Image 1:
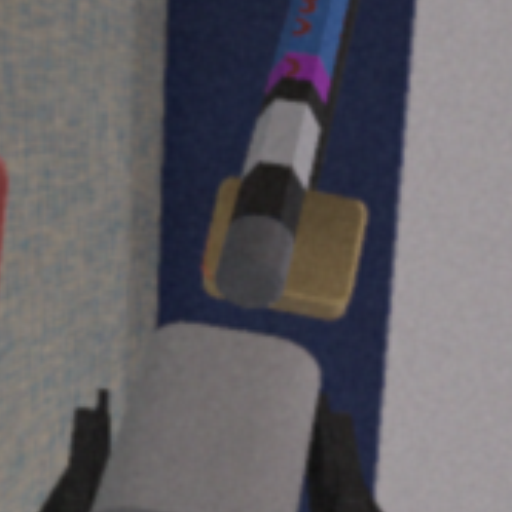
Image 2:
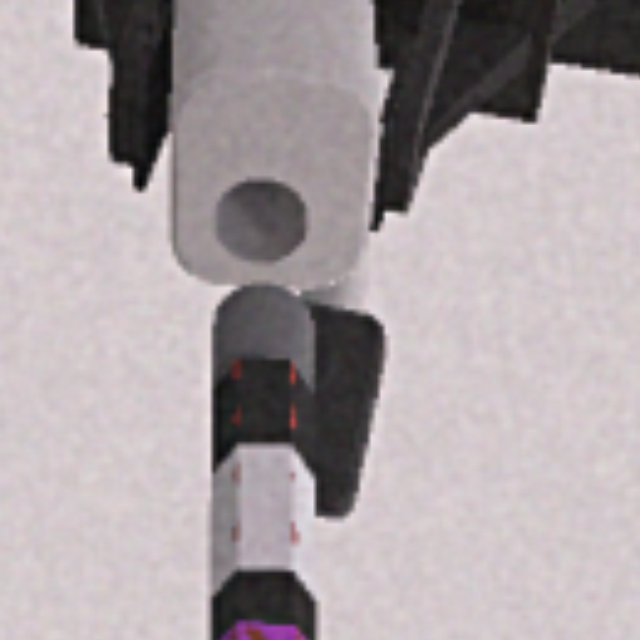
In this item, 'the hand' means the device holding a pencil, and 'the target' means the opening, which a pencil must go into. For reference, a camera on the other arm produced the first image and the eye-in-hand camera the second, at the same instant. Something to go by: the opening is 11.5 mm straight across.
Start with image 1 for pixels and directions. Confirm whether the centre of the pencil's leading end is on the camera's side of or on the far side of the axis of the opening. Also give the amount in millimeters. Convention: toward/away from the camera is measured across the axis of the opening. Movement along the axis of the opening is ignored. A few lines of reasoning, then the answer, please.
Leading end at [247, 288], opening at [223, 374]
Gap along the axis ≈ 21.5 mm
Pushed straight in, it lands at [221, 390]
Its miss has a component of 16.1 px away from the camera
Scale that way ≈ 4.73 px/mm
Offset = 16.1 / 4.73 = 3.4 mm
So: far side, 3.4 mm
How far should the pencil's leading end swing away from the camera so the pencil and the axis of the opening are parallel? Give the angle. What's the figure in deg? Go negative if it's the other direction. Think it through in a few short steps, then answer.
Leading end at [247, 288]
50 mm back along its center line: [296, 90]
If it were straight, that would be at [294, 104]
The difference has a component of 14.5 px towards the camera
At about 4.73 px/mm, that's 14.5 / 4.73 = 3.1 mm
Its back end leans asin(3.1 / 50) = 4° that way, so its leading end points away from the camera
So: -4
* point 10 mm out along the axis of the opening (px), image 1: [236, 324]
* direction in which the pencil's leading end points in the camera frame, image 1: [-0.22, 0.77, -0.61]
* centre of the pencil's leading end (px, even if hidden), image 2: [262, 317]
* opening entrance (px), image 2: [260, 222]
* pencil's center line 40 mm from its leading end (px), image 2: [263, 597]
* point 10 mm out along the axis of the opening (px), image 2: [261, 276]
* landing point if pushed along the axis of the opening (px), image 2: [261, 196]
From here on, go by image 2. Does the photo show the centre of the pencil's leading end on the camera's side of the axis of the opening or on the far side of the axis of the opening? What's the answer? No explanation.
camera's side
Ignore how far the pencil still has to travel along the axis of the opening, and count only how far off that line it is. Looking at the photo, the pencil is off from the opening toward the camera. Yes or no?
Yes
